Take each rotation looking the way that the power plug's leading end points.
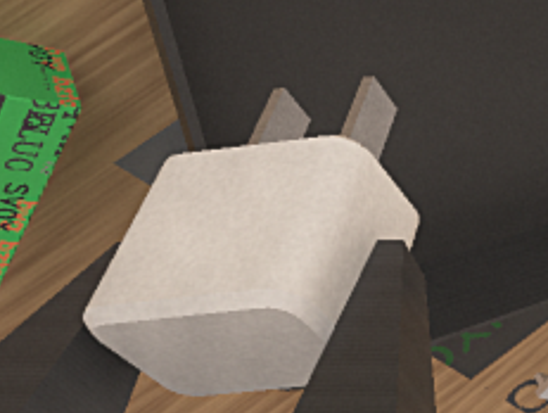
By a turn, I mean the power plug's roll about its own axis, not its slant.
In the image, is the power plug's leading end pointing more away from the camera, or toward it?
away
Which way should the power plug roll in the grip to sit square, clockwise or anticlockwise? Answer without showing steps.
clockwise
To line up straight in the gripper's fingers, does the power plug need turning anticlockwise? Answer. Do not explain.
no
